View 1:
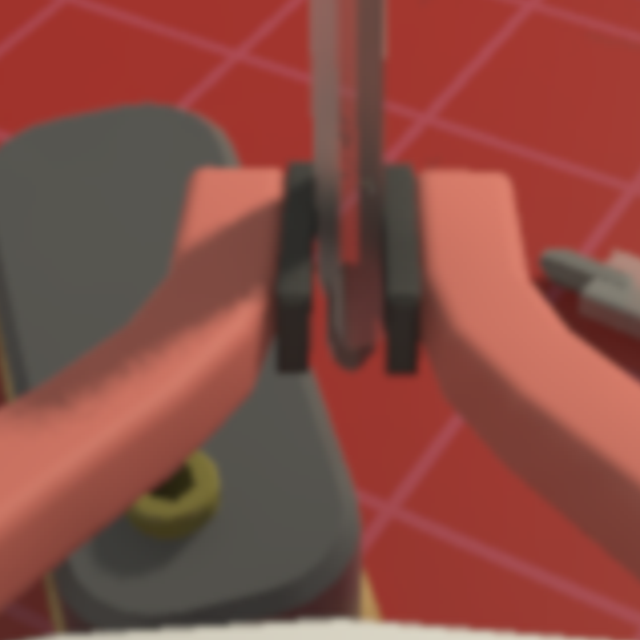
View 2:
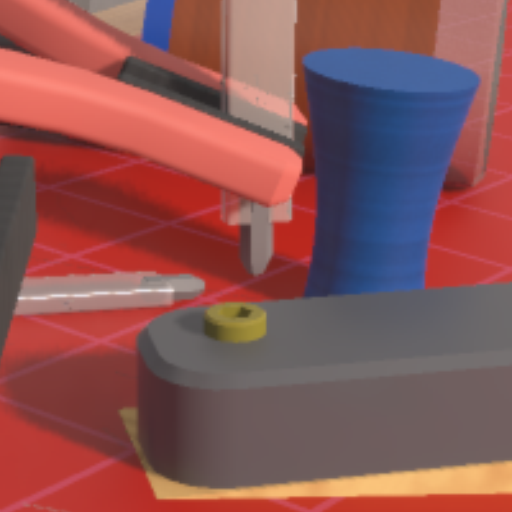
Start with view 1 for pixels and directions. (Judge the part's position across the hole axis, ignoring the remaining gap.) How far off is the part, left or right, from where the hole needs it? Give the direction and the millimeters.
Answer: 15.1 mm right
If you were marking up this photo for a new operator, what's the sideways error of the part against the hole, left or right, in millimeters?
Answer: Right, 15.1 mm
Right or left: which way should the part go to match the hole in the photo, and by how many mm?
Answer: Left, 15.1 mm
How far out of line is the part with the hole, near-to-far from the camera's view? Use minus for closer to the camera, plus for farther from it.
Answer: +1.6 mm
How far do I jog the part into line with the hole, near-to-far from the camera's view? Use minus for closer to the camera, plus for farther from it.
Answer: -1.6 mm
